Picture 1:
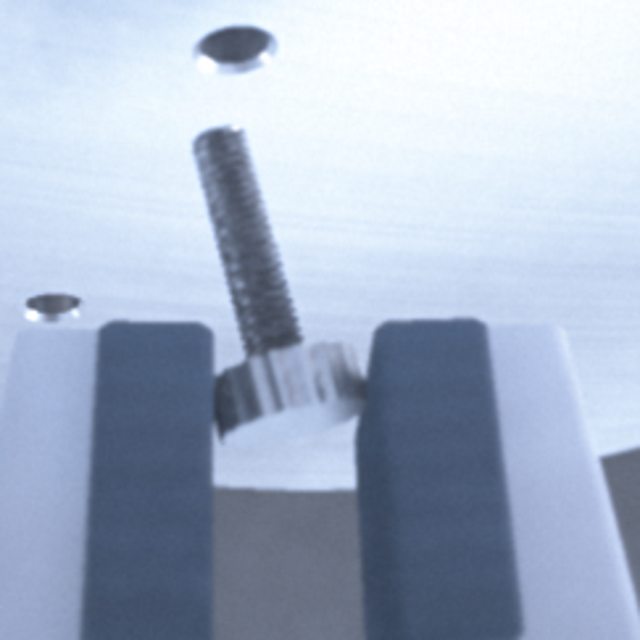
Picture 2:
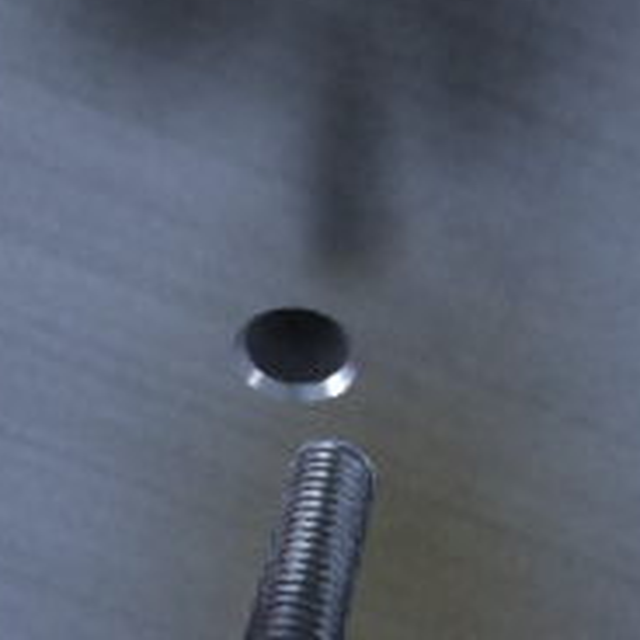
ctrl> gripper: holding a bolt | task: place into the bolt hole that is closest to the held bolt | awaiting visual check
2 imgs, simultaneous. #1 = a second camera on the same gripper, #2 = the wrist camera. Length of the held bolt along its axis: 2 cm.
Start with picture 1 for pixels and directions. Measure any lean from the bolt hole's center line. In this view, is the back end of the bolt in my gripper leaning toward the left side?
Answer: No

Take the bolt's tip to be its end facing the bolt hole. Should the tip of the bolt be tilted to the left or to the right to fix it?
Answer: The tip should be tilted to the right.

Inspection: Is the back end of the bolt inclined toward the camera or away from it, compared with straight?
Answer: The back end is inclined 8° away from the camera.

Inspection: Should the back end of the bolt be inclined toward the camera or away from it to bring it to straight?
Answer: The back end should be inclined 8° toward the camera.

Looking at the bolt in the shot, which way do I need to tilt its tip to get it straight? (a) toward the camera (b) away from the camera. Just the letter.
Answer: b

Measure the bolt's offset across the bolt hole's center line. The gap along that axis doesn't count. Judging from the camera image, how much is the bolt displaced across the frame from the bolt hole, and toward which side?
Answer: 2 mm toward the left

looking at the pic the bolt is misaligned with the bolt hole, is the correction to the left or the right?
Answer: to the right
